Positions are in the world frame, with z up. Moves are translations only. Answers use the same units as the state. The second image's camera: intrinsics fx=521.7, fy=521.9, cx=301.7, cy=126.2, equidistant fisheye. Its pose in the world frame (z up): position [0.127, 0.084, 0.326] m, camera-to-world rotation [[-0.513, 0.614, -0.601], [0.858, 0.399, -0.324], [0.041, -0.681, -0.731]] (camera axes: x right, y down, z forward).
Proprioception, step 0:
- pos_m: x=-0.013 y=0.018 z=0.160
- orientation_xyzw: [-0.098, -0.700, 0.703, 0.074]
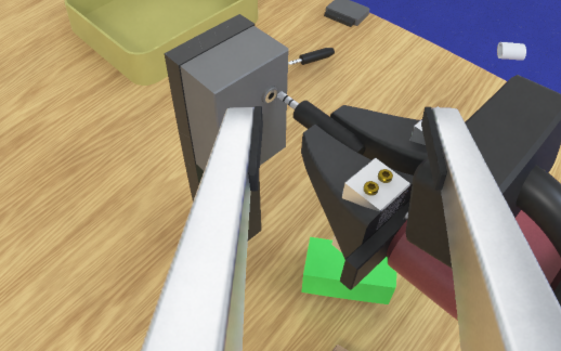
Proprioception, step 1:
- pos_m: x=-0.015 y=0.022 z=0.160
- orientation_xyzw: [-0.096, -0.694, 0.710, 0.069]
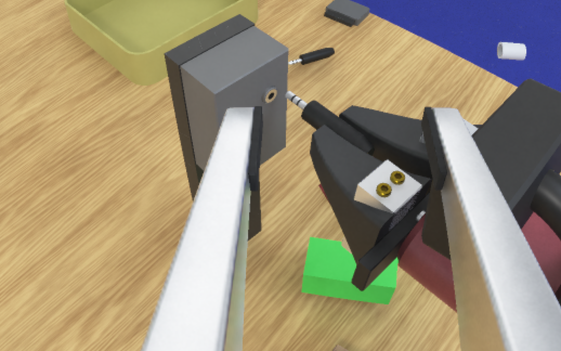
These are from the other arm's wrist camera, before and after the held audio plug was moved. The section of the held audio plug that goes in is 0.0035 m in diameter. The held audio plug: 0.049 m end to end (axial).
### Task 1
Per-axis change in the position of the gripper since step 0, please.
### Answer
x=-0.002 y=0.004 z=0.000
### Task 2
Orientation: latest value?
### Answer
[-0.096, -0.694, 0.710, 0.069]
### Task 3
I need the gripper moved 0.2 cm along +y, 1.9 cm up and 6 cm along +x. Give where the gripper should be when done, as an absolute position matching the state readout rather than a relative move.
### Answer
x=0.045 y=0.024 z=0.179
